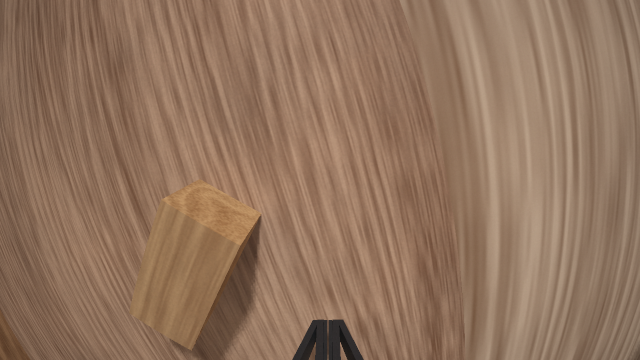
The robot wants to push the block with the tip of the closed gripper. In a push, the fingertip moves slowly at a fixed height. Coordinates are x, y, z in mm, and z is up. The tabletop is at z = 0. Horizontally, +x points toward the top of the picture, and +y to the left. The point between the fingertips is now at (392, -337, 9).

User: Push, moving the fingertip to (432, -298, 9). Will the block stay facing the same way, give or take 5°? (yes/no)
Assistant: no
